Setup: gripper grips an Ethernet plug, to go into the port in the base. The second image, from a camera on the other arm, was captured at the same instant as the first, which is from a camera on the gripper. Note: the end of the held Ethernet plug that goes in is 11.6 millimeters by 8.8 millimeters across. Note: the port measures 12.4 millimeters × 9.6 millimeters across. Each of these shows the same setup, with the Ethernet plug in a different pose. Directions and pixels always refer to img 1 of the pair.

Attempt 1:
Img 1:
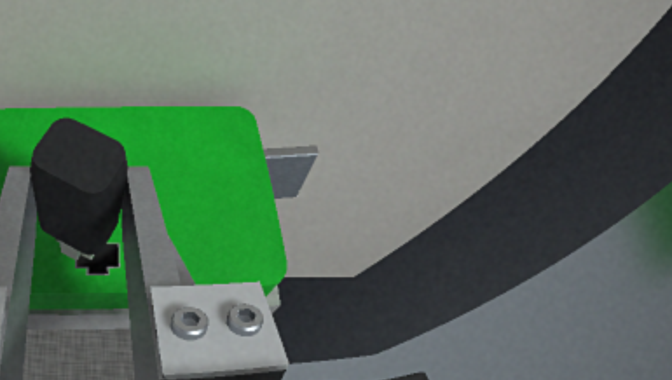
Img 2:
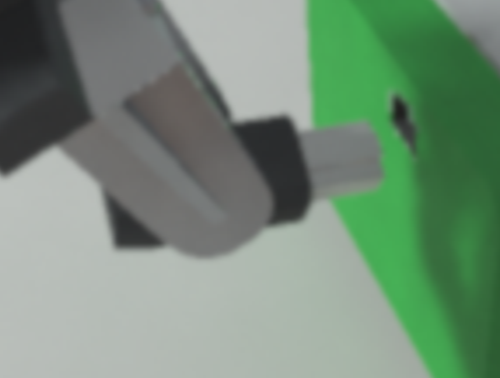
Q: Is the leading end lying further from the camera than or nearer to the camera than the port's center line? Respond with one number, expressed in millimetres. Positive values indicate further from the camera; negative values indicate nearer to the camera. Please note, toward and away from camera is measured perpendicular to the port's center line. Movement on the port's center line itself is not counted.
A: 1.2

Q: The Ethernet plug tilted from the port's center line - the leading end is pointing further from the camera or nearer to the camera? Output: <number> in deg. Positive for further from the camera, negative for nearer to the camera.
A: 5

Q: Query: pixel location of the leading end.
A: (78, 240)

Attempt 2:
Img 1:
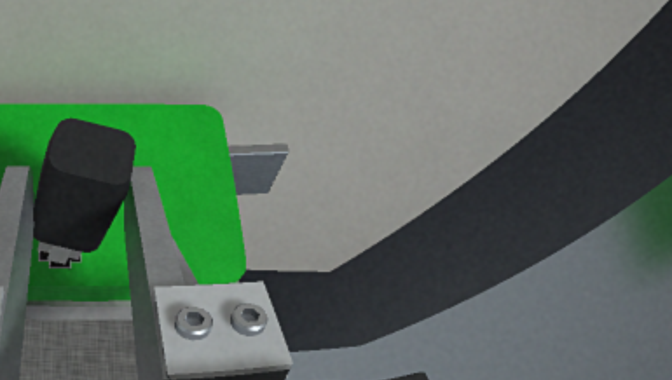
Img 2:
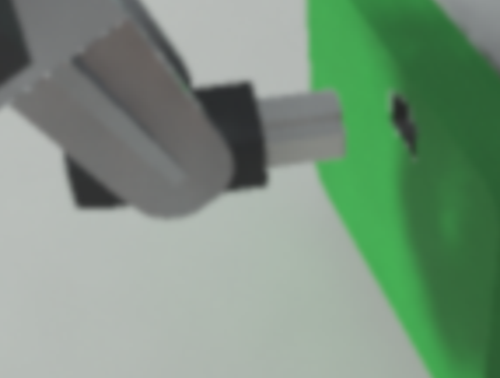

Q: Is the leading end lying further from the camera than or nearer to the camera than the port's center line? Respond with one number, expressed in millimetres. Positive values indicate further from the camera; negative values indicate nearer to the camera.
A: -3.6

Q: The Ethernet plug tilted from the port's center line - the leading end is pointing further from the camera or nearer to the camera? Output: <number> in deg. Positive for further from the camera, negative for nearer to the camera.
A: 1

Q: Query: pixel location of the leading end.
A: (60, 244)

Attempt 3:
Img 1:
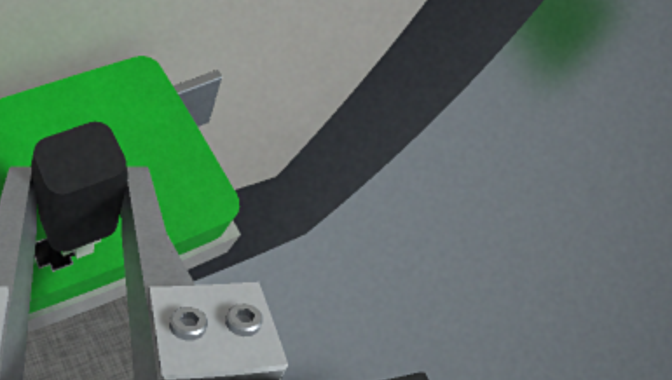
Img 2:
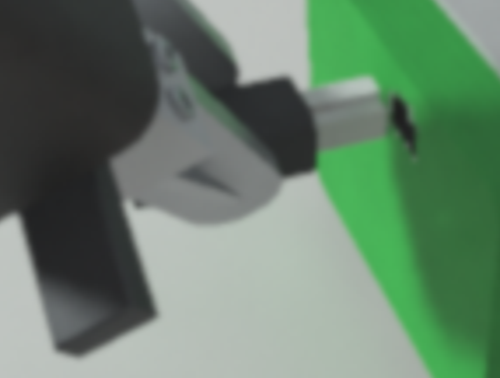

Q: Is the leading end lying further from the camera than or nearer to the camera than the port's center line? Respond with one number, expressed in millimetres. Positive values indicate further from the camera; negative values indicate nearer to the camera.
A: 1.6

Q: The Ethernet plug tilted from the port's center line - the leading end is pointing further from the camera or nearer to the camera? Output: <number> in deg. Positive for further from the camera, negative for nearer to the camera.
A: 1

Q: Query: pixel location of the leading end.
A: (77, 238)

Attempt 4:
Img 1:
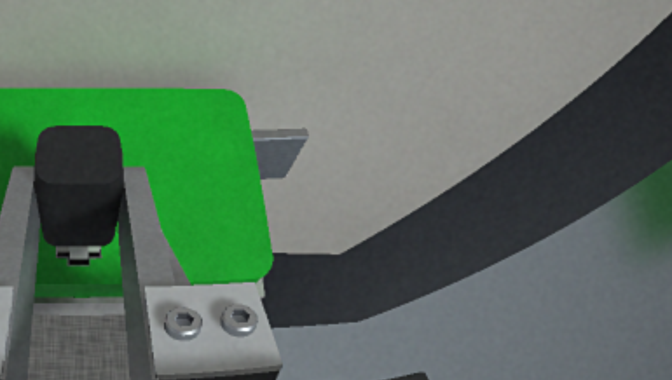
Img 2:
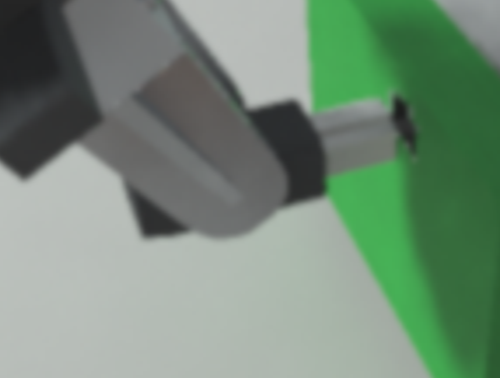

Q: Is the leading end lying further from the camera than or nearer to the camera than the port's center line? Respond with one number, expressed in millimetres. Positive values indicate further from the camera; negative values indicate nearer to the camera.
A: 0.0

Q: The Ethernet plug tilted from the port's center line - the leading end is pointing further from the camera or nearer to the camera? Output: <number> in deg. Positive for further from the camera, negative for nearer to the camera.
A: 0

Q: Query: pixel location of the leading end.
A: (78, 240)
